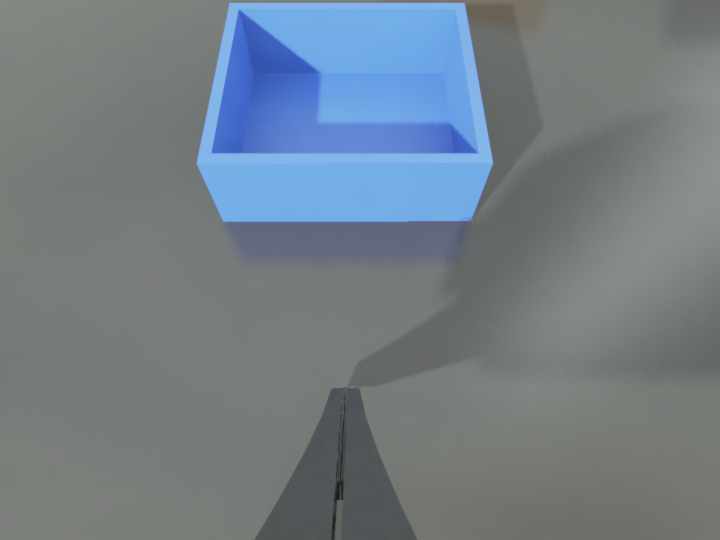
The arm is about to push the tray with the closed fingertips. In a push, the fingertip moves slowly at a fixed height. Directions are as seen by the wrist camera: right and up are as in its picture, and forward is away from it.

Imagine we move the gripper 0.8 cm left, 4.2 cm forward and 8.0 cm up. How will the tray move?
It slides, and turns clockwise by about 5° (seen from above).

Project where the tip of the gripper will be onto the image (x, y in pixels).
[328, 162]

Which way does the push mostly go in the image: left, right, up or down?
up

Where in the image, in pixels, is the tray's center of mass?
[347, 118]
